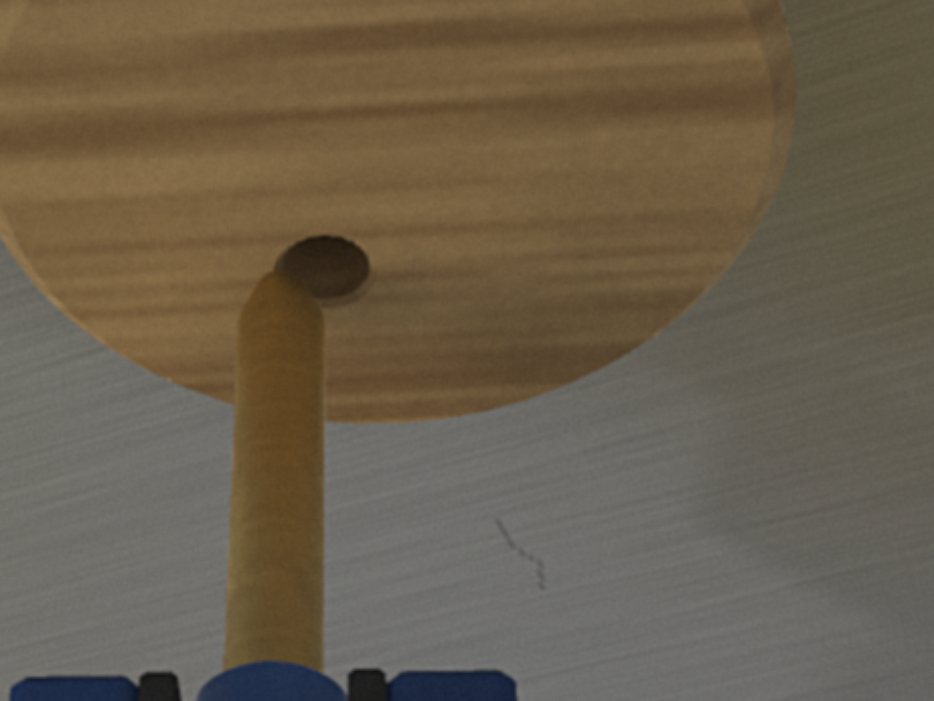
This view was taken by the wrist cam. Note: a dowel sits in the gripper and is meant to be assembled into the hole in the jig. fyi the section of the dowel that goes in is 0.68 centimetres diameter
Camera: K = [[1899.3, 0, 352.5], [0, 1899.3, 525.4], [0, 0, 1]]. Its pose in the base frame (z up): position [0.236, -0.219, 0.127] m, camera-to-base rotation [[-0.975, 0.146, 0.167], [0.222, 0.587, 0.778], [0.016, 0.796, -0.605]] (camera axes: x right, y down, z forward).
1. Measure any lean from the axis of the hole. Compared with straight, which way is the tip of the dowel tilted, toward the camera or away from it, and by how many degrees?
Away from the camera, 2°
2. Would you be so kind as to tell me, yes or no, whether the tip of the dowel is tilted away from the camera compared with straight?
Yes
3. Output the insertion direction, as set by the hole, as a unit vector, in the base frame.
[0.00, 0.00, -1.00]
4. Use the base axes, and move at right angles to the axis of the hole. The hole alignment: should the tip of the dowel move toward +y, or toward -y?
-y
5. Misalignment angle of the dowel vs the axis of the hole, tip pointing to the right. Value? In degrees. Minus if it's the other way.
1
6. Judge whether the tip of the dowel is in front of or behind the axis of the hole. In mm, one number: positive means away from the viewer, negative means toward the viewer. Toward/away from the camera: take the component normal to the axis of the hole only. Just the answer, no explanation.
1.6
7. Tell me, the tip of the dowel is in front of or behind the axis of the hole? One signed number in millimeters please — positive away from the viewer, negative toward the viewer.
1.6
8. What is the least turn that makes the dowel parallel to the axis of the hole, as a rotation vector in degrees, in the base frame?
[-2, 0, 0]
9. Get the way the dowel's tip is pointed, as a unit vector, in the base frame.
[0.00, 0.04, -1.00]
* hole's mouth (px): (325, 272)
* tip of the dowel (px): (282, 288)
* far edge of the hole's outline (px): (324, 303)
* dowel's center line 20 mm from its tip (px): (278, 478)
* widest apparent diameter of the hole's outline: 89 px
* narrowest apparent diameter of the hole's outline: 63 px
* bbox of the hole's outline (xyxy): [280, 240, 369, 303]
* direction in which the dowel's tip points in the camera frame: [-0.01, -0.77, 0.63]
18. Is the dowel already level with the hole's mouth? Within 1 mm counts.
yes
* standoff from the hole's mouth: 0.2 mm
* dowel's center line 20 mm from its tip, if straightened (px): (280, 484)
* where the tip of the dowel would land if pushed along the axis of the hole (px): (282, 286)
